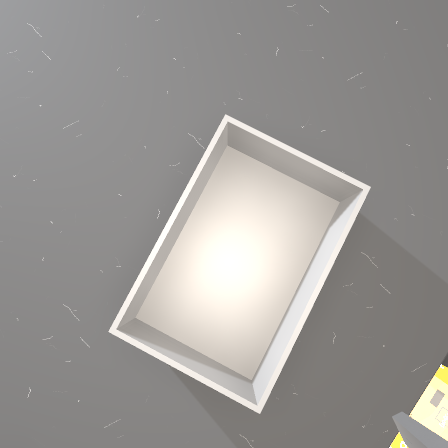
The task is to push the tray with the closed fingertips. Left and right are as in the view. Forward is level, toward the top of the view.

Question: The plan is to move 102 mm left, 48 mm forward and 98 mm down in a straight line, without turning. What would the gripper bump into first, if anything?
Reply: Nothing
